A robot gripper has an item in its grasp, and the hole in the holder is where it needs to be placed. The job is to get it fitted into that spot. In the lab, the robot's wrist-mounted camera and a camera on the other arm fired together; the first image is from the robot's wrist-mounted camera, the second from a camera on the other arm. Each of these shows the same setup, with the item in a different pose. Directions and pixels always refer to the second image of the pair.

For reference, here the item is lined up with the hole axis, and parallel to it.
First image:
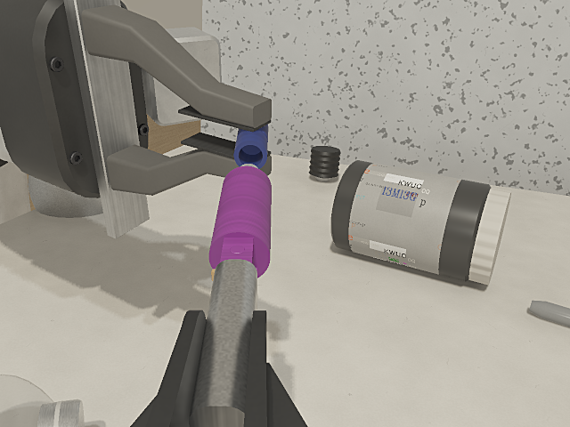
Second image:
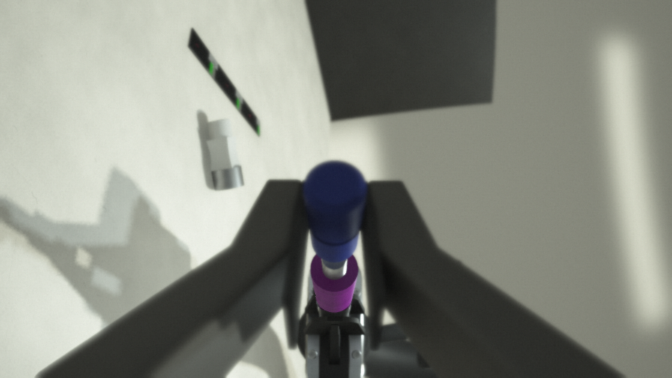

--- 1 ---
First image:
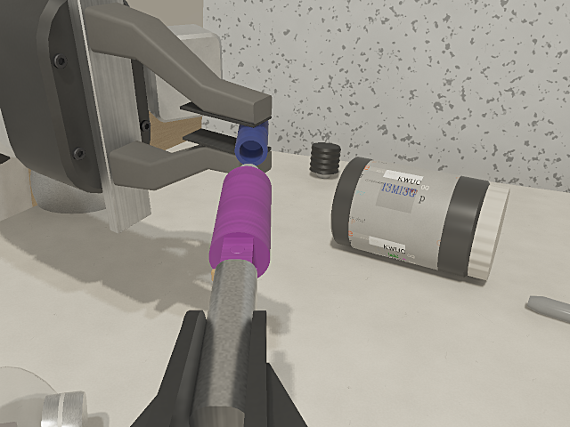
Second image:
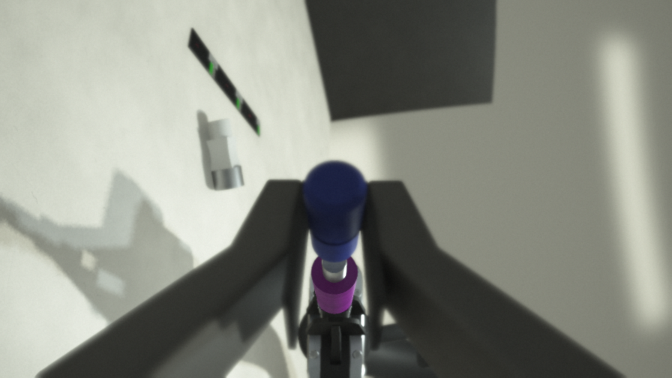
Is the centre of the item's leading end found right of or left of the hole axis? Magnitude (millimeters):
0.0 mm
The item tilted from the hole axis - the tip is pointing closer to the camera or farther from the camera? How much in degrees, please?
0°
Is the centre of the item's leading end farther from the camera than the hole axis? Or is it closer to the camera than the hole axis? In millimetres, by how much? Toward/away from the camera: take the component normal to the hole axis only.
0.0 mm

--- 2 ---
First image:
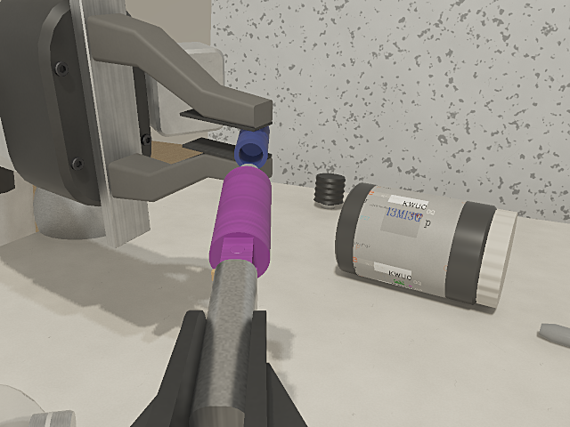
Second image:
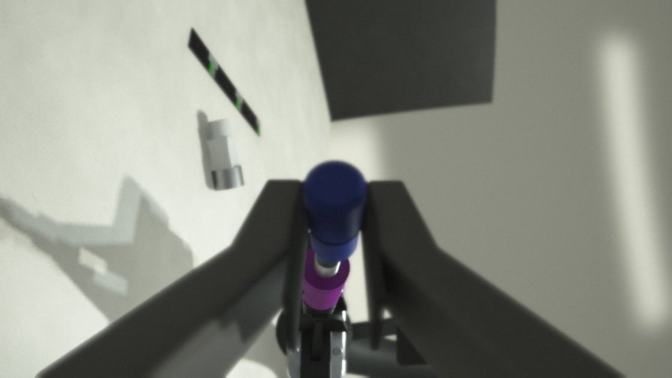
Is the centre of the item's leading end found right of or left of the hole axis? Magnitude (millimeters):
left, 1.5 mm
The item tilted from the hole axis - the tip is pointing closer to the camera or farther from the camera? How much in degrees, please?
closer, 1°
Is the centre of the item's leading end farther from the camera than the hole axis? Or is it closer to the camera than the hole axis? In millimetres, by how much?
farther, 0.1 mm

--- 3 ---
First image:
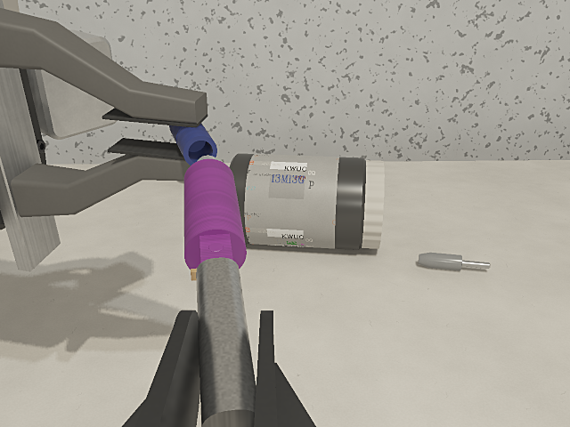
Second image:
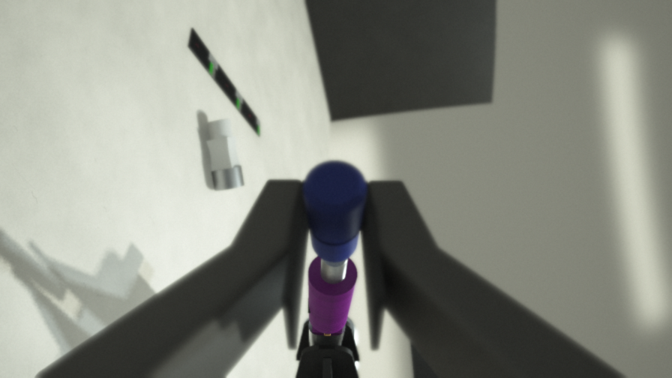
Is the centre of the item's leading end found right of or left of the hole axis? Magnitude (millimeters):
right, 0.1 mm
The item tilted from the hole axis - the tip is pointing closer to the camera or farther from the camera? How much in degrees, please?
farther, 11°
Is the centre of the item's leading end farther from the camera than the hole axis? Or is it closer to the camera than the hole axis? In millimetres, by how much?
closer, 0.2 mm

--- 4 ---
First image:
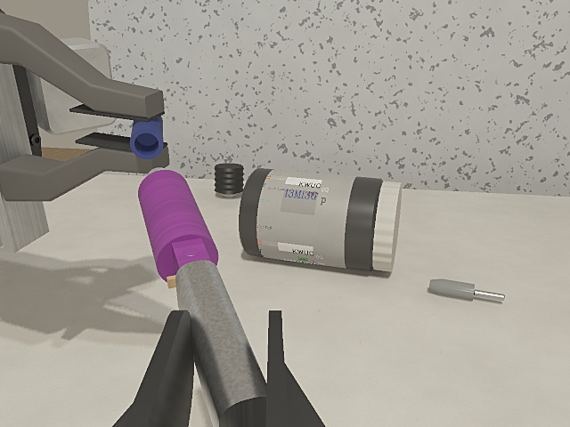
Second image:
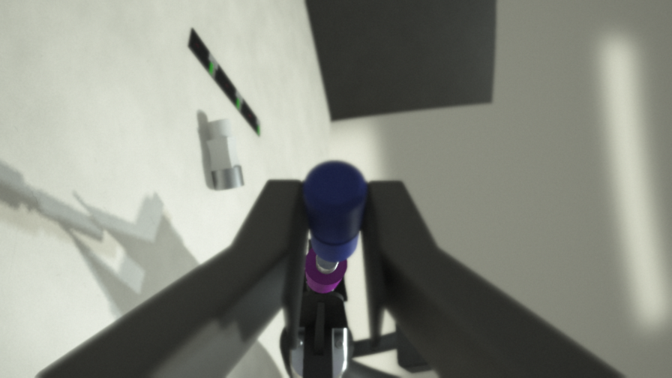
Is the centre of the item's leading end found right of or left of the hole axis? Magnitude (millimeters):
left, 1.7 mm
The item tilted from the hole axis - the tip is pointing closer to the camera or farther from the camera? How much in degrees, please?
closer, 9°
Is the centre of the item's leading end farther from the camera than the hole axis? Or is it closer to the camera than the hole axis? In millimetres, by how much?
farther, 3.5 mm

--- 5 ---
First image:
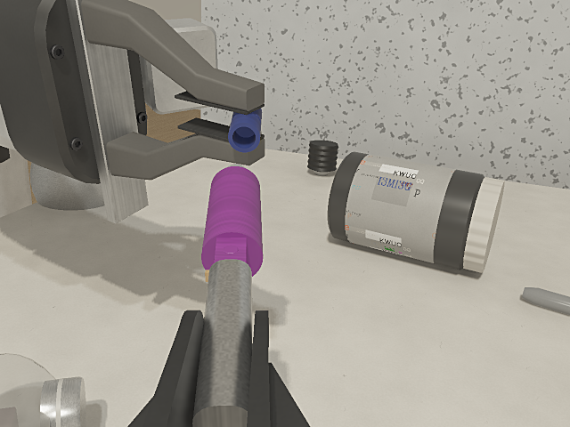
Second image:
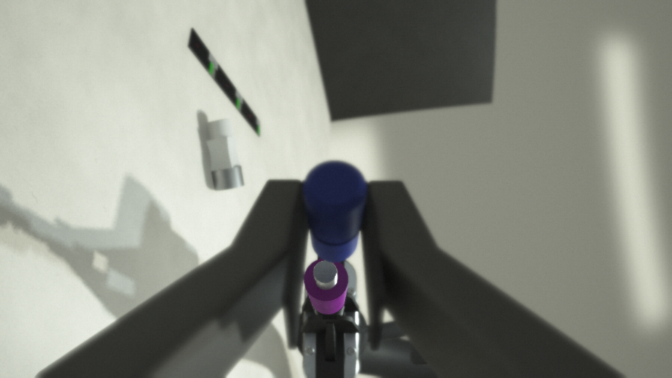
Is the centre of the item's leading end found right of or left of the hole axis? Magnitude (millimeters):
left, 2.4 mm
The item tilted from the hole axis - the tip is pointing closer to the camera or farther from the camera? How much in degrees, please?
closer, 3°
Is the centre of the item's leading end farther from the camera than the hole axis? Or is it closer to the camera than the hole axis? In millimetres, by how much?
closer, 1.0 mm
